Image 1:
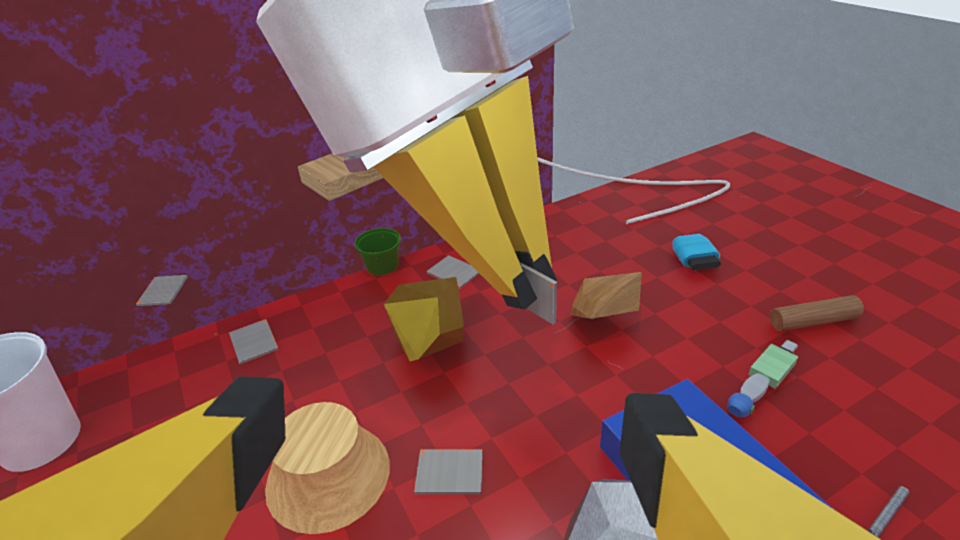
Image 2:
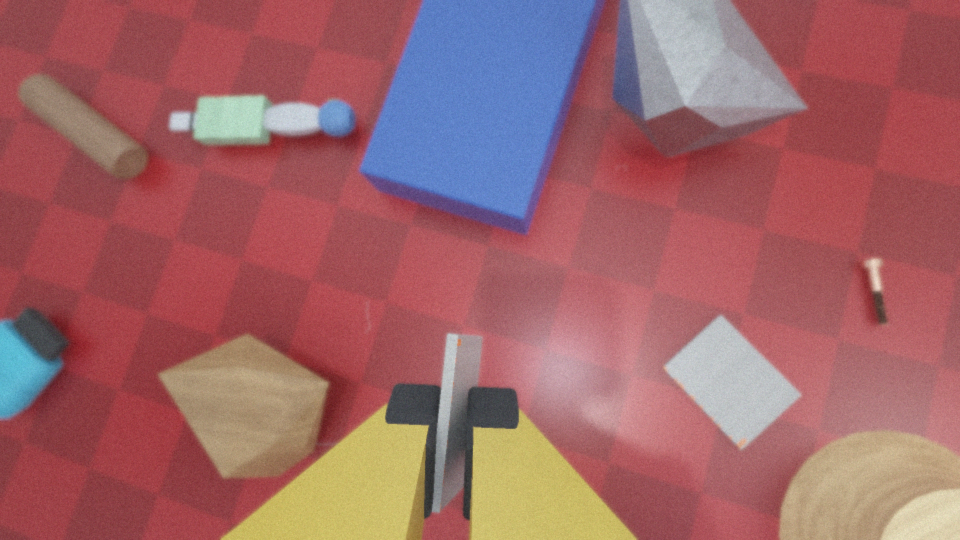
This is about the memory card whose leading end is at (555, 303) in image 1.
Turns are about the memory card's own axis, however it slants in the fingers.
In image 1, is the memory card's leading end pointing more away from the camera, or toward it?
toward
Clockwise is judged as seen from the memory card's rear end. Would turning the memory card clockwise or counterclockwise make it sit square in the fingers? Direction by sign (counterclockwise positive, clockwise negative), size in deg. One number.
-12
